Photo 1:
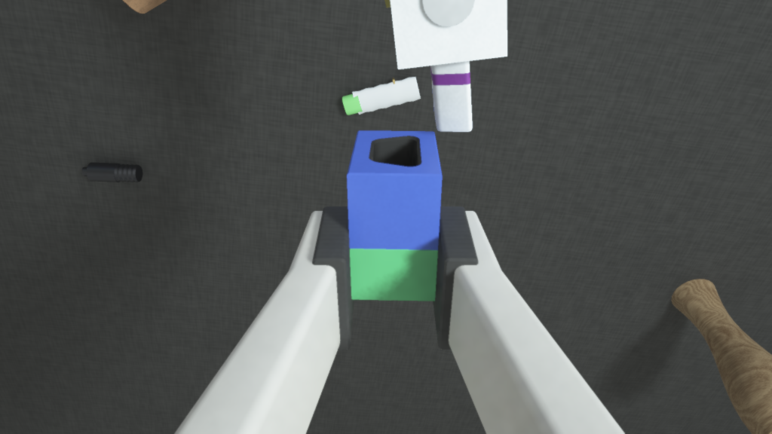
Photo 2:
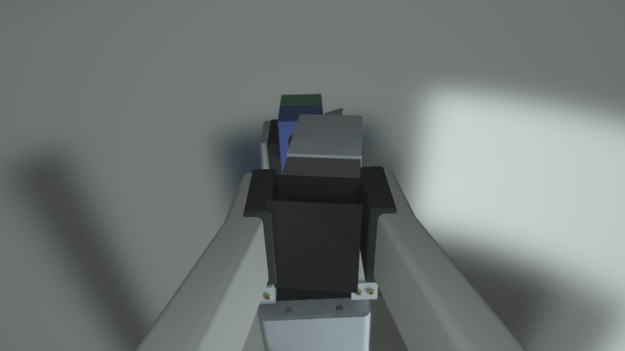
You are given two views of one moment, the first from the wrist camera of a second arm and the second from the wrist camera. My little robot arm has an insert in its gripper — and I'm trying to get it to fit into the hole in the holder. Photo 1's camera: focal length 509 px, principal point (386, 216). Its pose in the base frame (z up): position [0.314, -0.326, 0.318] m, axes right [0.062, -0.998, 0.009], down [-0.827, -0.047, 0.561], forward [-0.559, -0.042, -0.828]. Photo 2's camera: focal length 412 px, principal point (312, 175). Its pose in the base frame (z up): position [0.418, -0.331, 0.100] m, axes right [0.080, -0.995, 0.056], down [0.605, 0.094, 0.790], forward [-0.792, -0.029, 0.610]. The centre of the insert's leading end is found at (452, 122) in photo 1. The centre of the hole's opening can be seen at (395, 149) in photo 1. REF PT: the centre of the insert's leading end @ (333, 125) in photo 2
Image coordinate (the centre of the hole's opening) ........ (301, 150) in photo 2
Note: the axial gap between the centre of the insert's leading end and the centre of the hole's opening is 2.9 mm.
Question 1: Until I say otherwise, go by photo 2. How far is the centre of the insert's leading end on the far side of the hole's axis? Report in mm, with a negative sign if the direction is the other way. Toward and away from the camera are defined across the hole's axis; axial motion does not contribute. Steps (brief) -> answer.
Photo 2: tip at (333, 125), hole at (301, 150)
Photo 1: tip at (452, 122), hole at (395, 149)
Let g be the gap along the axis, d the offset away from photo 2's camera, and s the offset to the right in photo 2
s ≈ 15.1 mm
In photo 2 it looks -11.0 mm out along the axis: 0.47 g + 0.88 d - 0.07 s = -11.0
In photo 1 it looks 7.3 mm out along the axis: 0.94 g - 0.35 d + 0.01 s = 7.3
Solving: g = 2.8 mm, d = -12.8 mm
Final answer: -12.8

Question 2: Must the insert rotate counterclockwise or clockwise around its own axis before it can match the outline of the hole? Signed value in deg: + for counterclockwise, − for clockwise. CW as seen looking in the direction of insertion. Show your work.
Across its tip, its midline runs from (324, 125) to (343, 126)
Matched to the hole, that would run from (324, 125) to (343, 126)
So it's rolled about 0°
Final answer: 0

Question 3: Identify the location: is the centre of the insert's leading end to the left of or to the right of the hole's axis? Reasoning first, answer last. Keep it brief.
Tip at (333, 125), hole at (301, 150)
Gap along the axis ≈ 2.9 mm
Pushed straight in, it lands at (333, 123)
Its miss has a component of 33.2 px right
Scale that way ≈ 2.19 px/mm
Offset = 33.2 / 2.19 = 15.2 mm
Final answer: Right
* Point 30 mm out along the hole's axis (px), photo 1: (396, 17)
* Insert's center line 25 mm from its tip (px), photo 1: (445, 21)
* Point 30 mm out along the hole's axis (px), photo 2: (301, 185)
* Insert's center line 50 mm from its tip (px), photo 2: (324, 188)
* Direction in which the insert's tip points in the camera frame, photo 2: [0.11, -0.53, 0.84]
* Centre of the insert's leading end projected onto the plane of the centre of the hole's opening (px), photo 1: (451, 133)
